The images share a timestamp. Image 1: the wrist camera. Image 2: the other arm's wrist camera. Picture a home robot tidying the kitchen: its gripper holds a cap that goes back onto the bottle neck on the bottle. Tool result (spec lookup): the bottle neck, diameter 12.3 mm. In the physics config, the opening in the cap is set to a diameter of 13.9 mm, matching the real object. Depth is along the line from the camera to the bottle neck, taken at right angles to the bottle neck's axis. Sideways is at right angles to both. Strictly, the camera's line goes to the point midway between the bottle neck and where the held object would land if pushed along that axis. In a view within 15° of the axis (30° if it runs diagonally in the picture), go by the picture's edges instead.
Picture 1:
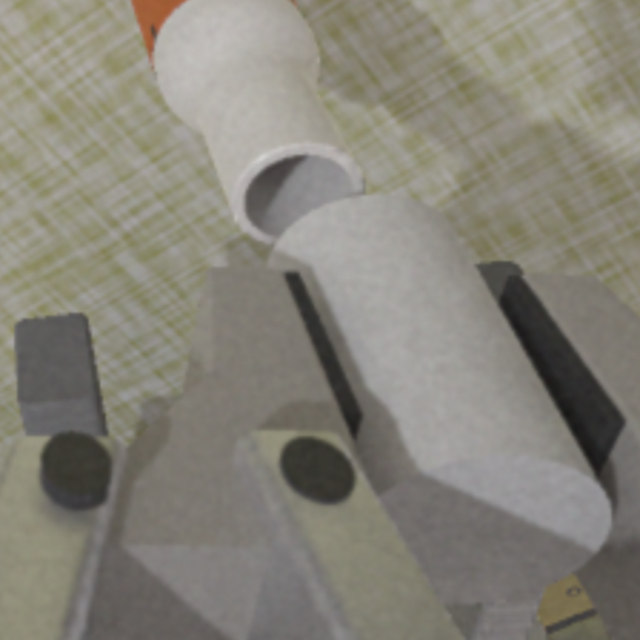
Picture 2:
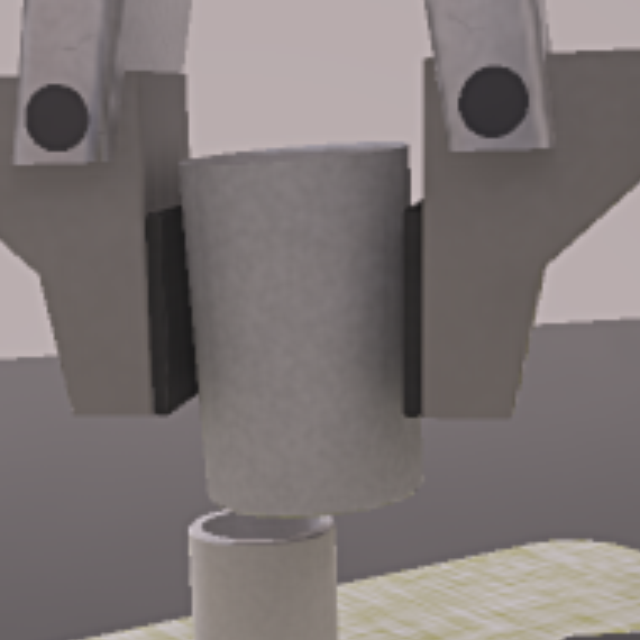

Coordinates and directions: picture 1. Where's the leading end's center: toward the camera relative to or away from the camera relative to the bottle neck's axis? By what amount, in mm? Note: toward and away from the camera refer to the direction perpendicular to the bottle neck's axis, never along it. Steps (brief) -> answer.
Picture 1: leading end at (361, 263), bottle neck at (298, 197)
Picture 2: leading end at (315, 488), bottle neck at (261, 523)
Let g be the gap along the axis, d the offset away from picture 1's camera, and s the offset to the right in picture 1
s ≈ 2.5 mm
In picture 1 it looks 7.3 mm out along the axis: 0.68 g + 0.73 d - 0.01 s = 7.3
In picture 2 it looks 2.6 mm out along the axis: 0.97 g - 0.24 d + 0.08 s = 2.6
Solving: g = 4.0 mm, d = 6.3 mm
Answer: Away, 6.3 mm
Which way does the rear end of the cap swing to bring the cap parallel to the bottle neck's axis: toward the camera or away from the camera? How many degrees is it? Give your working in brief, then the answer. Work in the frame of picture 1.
If it were straight, the cap would be seen about 47° from end-on
It's seen about 48° from end-on
Its rear end leans 48 - 47 = 1° away from the camera, so its leading end points toward the camera
Answer: Toward, 1°
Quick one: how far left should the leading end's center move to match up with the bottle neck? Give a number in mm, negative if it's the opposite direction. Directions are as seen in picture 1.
+2.5
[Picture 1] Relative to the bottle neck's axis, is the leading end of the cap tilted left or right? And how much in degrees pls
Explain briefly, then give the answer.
Leading end at (361, 263)
20 mm back along its center line: (447, 460)
If it were straight, that would be at (457, 455)
The difference has a component of 11.7 px left
At about 14.05 px/mm, that's 11.7 / 14.05 = 0.8 mm
Its rear end leans asin(0.8 / 20) = 2° that way, so its leading end points right
Answer: Right, 2°
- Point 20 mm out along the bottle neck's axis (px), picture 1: (377, 369)
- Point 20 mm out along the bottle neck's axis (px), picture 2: (251, 279)
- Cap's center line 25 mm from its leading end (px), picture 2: (293, 163)
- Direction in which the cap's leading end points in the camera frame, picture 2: [0.08, 0.94, 0.32]
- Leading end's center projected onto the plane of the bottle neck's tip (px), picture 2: (317, 537)
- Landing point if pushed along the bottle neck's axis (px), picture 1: (345, 233)
